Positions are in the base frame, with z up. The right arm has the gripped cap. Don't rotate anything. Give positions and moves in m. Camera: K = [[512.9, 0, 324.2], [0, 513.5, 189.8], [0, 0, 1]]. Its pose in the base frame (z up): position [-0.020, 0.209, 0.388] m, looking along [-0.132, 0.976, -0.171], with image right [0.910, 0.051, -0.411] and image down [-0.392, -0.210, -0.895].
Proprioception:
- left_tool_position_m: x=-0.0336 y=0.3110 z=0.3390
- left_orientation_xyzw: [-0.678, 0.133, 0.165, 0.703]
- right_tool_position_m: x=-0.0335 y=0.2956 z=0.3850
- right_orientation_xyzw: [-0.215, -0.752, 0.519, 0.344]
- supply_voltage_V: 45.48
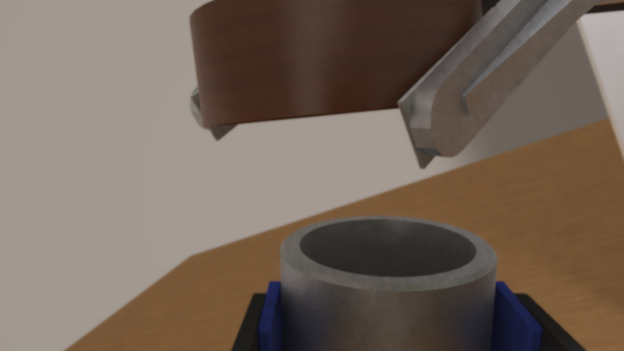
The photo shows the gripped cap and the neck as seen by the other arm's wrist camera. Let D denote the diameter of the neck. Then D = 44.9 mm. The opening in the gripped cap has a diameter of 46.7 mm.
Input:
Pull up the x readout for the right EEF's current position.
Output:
-0.0335
